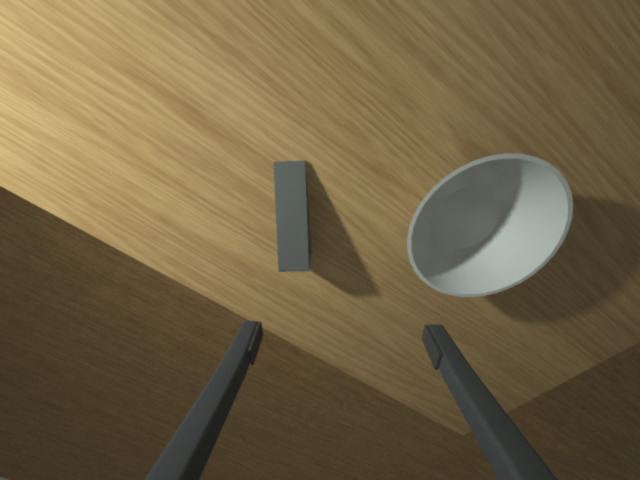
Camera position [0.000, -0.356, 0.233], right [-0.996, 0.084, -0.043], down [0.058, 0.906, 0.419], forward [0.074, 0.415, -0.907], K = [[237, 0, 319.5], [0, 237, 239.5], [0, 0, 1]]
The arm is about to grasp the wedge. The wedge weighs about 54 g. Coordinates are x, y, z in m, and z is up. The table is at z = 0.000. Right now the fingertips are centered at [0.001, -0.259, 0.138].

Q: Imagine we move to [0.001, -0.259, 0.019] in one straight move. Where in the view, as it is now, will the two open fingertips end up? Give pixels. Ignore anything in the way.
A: [293, 238] and [380, 238]

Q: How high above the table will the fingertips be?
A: 0.019 m

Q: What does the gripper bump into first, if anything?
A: The wedge

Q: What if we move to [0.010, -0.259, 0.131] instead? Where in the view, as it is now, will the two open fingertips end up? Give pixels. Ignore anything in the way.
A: [249, 319] and [401, 322]

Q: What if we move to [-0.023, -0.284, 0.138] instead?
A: [302, 287] and [481, 289]
